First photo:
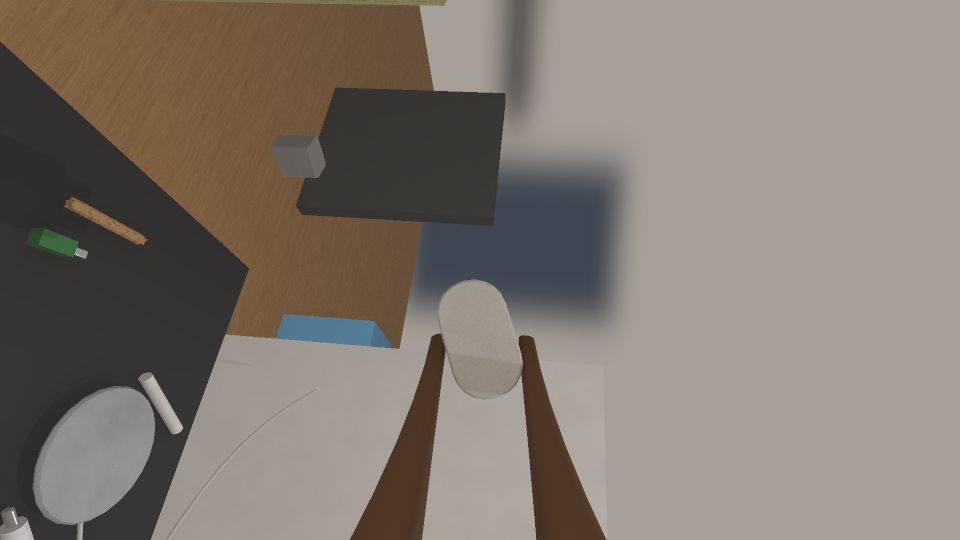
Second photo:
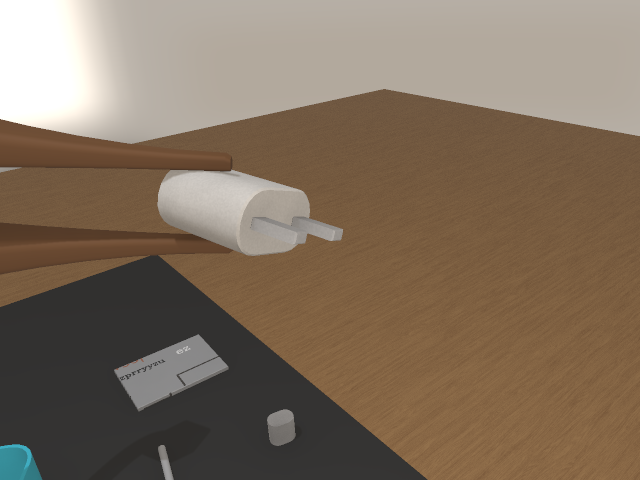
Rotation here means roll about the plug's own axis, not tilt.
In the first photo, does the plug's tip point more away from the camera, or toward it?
Away

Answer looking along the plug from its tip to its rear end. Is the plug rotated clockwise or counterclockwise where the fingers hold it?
Clockwise
